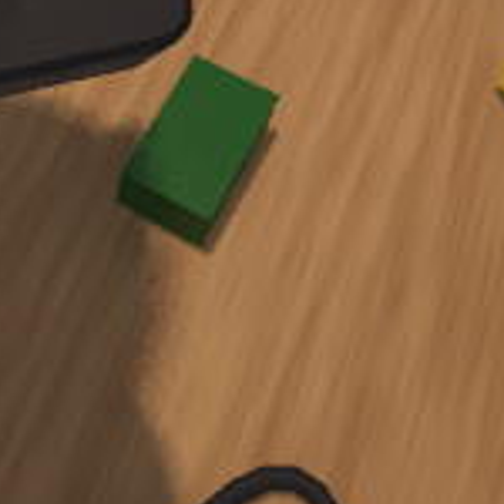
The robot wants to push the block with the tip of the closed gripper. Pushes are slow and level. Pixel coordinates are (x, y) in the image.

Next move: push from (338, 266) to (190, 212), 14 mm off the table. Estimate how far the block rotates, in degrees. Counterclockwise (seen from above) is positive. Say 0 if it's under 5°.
-30
